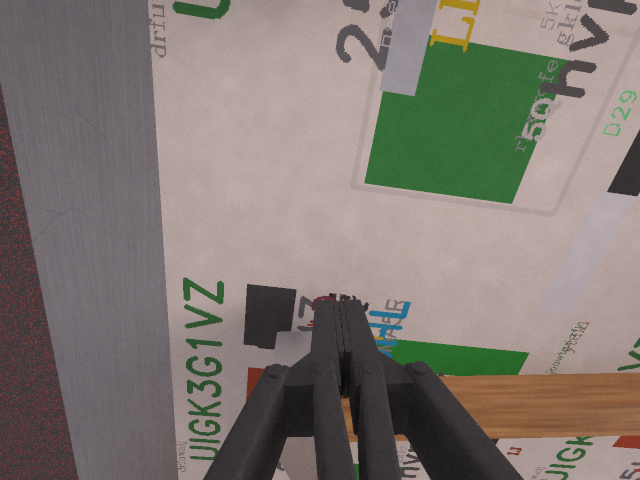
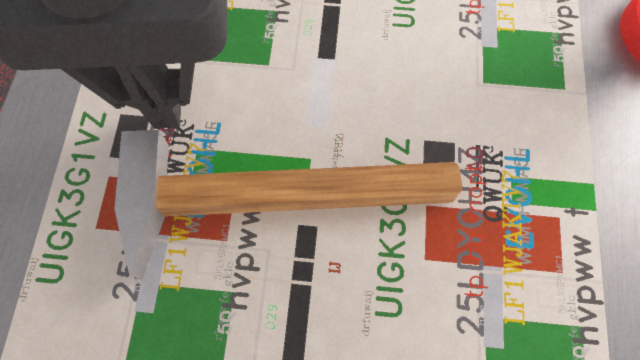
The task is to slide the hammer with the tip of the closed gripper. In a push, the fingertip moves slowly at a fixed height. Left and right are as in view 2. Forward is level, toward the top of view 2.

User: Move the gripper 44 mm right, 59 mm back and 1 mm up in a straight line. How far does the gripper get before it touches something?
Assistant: About 9 mm
